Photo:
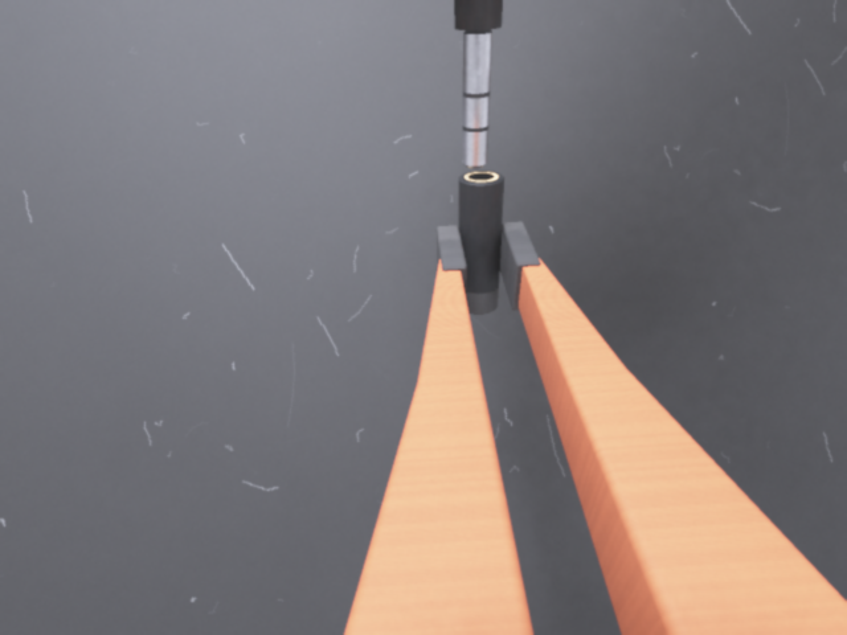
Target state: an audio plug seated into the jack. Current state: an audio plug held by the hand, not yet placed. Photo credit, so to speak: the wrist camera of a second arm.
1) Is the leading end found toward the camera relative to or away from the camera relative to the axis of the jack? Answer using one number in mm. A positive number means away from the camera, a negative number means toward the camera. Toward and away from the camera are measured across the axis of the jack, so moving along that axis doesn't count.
0.1
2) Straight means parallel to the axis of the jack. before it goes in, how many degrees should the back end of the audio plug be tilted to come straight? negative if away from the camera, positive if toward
-4°
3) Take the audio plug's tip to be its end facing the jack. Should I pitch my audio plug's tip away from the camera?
No.
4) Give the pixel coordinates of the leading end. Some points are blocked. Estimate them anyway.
[474, 165]
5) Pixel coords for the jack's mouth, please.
[481, 176]
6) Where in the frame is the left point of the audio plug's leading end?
[465, 165]
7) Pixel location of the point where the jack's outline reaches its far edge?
[481, 172]
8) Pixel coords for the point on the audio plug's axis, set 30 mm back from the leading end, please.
[477, 27]
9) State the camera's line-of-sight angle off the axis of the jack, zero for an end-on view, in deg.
73°
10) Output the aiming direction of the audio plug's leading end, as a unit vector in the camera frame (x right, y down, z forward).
[0.04, 0.80, 0.60]
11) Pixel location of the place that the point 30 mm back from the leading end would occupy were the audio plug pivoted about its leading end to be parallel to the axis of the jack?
[476, 26]
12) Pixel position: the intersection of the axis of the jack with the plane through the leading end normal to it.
[481, 165]
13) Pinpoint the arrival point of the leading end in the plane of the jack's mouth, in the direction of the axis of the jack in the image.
[474, 176]
